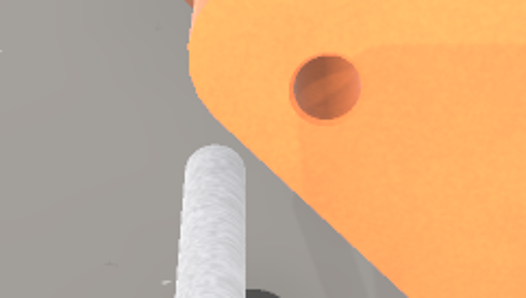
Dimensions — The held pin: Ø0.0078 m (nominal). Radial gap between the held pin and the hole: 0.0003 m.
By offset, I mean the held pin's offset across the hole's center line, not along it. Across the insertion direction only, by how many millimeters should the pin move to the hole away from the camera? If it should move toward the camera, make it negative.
-10.3 mm
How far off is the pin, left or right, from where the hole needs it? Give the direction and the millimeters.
14.0 mm left
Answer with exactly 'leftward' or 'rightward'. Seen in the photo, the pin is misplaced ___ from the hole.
leftward
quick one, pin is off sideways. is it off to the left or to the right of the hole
to the left
